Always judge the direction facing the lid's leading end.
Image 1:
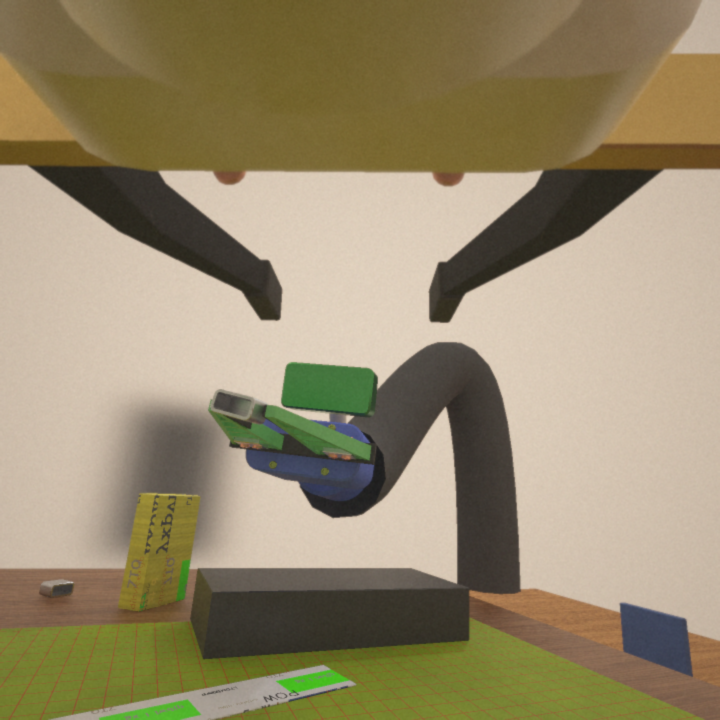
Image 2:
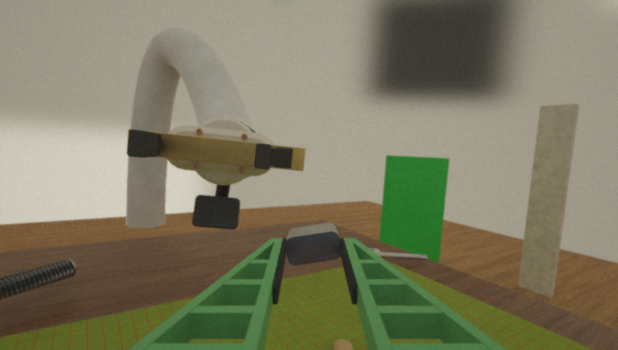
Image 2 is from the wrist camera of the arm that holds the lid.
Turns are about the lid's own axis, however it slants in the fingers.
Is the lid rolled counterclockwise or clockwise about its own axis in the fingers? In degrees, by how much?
clockwise, 8.7 degrees

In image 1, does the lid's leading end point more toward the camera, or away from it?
toward
